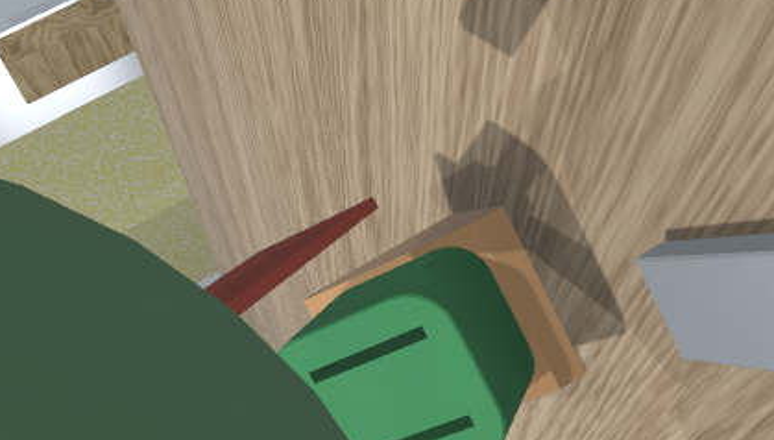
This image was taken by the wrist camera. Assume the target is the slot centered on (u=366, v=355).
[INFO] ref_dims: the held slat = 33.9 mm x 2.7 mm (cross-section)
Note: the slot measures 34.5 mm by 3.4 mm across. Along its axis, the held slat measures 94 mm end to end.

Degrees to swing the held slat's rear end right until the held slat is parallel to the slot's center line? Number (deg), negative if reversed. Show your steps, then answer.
Leading end at [316, 230]
30 mm back along its center line: [258, 271]
If it were straight, that would be at [261, 270]
The difference has a component of 2.4 px left
At about 4.44 px/mm, that's 2.4 / 4.44 = 0.5 mm
Its rear end leans asin(0.5 / 30) = 1° that way, so its leading end points right
Final answer: +1
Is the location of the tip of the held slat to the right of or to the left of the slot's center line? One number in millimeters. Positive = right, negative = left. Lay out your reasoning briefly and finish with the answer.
Leading end at [316, 230], slot at [366, 355]
Gap along the axis ≈ 5.2 mm
Pushed straight in, it lands at [324, 224]
Its miss has a component of 39.8 px left
Scale that way ≈ 3.87 px/mm
Offset = 39.8 / 3.87 = 10.3 mm
Final answer: -10.3
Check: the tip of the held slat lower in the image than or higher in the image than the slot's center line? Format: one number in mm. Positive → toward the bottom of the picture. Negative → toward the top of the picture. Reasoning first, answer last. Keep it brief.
Leading end at [316, 230], slot at [366, 355]
Gap along the axis ≈ 5.2 mm
Pushed straight in, it lands at [324, 224]
Its miss has a component of 126.6 px toward the top of the picture
Scale that way ≈ 3.86 px/mm
Offset = 126.6 / 3.86 = 32.8 mm
Final answer: -32.8
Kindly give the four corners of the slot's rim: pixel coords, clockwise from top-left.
[308, 372], [421, 325], [428, 337], [314, 384]
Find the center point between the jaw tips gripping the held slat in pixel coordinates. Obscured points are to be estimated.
[163, 337]
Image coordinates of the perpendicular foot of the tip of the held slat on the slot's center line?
[359, 364]
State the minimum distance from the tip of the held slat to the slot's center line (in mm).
34.3
